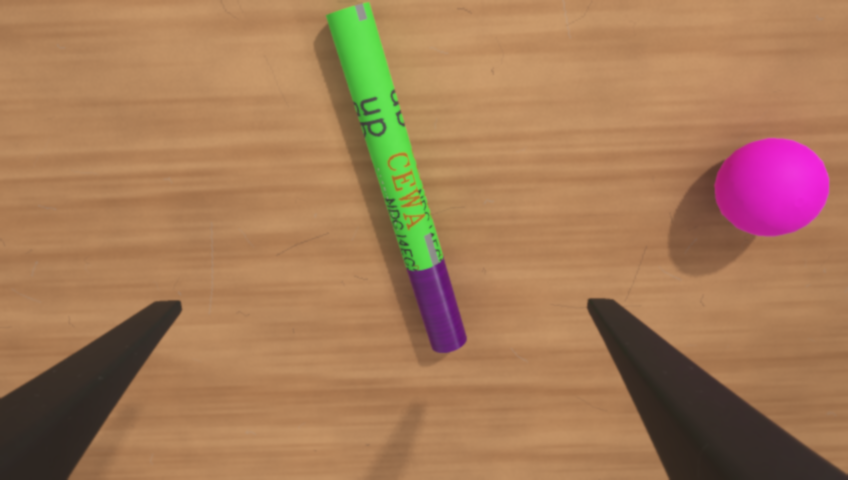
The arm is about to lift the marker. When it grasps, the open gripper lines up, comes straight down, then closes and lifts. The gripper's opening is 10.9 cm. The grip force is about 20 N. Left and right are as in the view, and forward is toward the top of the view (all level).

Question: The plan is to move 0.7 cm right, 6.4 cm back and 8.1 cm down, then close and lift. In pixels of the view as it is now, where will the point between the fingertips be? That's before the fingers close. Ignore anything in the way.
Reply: (414, 346)

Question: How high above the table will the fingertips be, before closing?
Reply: 0.6 cm

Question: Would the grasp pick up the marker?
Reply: No
